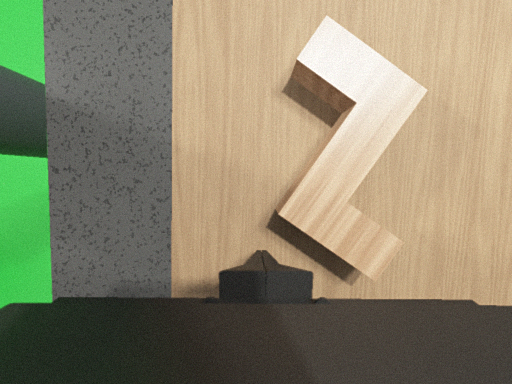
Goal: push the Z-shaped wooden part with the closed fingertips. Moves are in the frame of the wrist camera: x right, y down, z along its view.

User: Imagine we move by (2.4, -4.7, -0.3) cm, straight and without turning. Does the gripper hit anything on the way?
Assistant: Yes

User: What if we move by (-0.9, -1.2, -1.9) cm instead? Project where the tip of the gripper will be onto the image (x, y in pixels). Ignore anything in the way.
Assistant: (243, 242)

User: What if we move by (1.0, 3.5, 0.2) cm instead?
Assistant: (279, 318)

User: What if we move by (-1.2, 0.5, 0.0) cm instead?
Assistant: (239, 266)
